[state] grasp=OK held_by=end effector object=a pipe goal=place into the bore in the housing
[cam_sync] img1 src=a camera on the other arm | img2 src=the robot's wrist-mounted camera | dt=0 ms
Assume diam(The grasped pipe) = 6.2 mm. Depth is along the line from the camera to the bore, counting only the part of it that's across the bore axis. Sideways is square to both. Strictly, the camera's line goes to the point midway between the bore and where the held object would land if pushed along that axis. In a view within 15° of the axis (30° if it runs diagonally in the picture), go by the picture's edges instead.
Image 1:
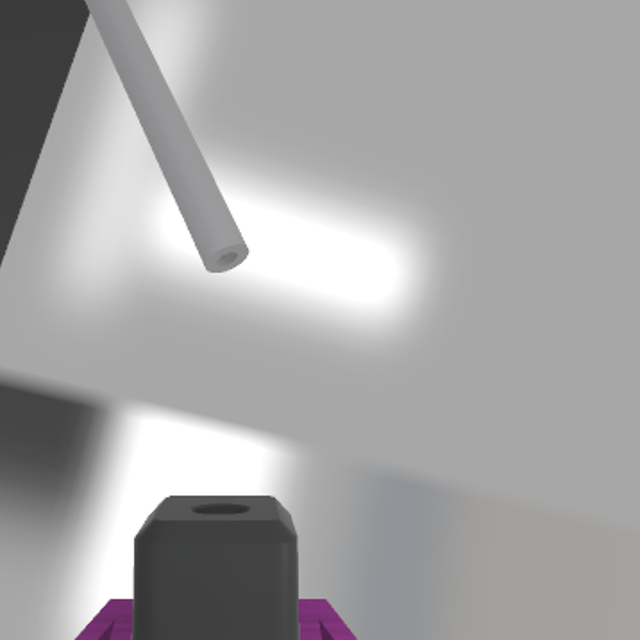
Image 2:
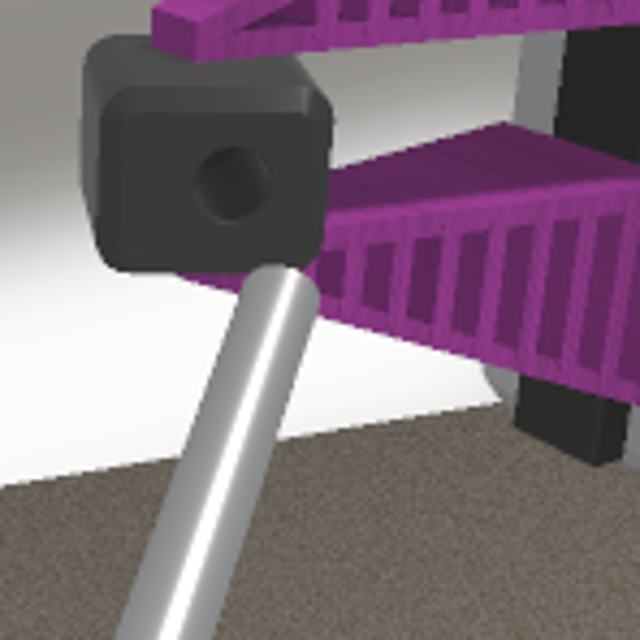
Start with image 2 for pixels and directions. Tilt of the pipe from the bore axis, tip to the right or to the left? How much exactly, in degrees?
29.4° right
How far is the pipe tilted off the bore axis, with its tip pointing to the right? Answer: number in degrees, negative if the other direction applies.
29.4
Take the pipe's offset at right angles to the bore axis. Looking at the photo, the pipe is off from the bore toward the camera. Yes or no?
Yes
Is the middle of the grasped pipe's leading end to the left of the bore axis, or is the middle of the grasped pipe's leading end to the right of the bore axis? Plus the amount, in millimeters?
0.4 mm left
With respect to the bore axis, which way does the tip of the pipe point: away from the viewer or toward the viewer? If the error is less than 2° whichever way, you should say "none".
toward
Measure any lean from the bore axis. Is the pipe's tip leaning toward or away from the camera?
It's leaning toward the camera.
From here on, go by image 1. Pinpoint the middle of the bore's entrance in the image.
[220, 508]
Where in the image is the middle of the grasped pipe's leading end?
[227, 259]
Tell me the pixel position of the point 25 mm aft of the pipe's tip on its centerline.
[163, 123]
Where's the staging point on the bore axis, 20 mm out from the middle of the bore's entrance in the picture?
[221, 343]
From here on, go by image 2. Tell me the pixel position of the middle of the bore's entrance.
[232, 185]
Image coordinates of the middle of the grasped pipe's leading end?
[281, 295]
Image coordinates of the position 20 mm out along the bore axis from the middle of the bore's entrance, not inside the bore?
[267, 256]
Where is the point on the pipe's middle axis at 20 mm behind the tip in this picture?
[218, 478]
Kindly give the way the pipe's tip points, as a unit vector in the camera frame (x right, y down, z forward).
[0.33, -0.70, 0.63]
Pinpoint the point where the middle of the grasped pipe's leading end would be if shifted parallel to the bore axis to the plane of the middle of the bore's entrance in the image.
[224, 178]
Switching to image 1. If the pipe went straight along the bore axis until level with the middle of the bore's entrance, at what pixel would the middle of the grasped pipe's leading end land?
[226, 507]
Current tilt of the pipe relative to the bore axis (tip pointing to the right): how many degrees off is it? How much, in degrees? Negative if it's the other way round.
22.2
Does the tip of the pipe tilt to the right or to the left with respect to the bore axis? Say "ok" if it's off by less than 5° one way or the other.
right
